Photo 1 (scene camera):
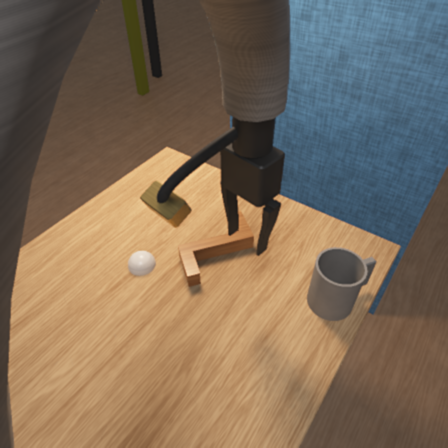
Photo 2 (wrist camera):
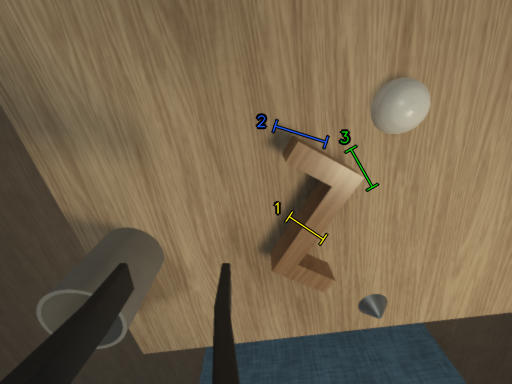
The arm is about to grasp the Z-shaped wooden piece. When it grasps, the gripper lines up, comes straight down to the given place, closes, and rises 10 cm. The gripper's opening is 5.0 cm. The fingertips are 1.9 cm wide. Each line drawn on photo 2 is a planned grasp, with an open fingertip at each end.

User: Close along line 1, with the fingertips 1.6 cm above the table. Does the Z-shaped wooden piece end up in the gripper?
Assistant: Yes.
